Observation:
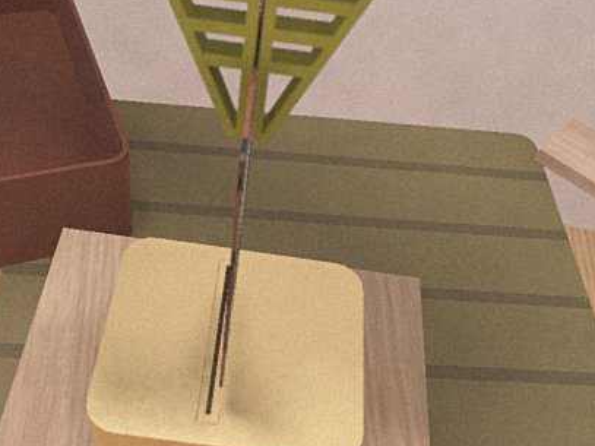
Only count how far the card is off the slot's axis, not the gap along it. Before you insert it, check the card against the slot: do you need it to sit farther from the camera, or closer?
Closer
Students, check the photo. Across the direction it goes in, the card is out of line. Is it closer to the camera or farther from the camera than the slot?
Farther
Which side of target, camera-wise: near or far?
Far.
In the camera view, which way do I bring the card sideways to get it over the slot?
To the left
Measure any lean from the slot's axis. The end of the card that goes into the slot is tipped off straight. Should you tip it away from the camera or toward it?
toward
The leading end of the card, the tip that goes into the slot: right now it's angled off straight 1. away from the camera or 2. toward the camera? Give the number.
1
